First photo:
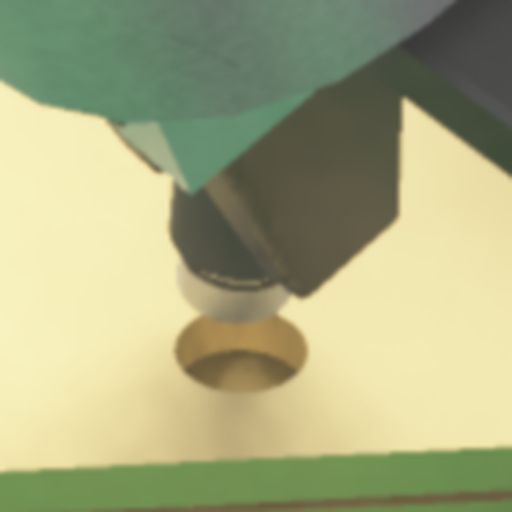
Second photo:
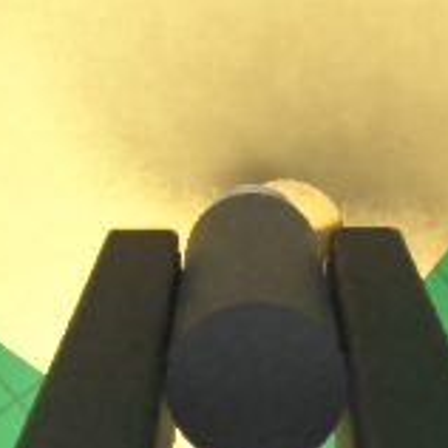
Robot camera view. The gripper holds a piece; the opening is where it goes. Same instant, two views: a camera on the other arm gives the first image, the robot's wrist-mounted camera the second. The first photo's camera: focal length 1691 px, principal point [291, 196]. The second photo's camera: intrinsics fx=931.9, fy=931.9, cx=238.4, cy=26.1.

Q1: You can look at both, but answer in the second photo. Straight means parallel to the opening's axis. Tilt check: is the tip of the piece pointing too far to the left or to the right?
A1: left
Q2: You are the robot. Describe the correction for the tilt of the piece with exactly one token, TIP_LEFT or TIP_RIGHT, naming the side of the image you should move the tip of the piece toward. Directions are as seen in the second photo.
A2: TIP_RIGHT
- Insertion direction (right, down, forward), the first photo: [-0.03, 0.82, 0.57]
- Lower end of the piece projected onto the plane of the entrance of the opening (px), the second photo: [256, 217]
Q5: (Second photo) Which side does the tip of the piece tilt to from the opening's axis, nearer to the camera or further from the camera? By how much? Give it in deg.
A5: Further, 2°
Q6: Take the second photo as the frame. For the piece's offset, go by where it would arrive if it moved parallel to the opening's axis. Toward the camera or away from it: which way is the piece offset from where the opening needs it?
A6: Toward
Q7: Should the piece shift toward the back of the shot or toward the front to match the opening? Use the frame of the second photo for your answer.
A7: Toward the back
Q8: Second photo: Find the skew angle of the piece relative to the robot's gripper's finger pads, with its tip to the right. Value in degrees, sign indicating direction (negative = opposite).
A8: -1
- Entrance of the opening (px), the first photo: [241, 348]
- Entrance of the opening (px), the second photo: [287, 235]
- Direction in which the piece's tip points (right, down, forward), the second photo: [0.00, -0.15, 0.99]
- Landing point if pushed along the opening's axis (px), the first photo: [233, 322]
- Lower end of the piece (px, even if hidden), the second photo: [251, 232]
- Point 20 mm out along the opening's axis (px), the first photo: [244, 184]
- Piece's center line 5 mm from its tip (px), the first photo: [239, 248]
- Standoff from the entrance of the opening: 4.9 mm
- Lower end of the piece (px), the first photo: [234, 284]
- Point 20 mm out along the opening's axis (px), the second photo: [271, 311]
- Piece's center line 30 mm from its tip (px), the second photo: [255, 369]
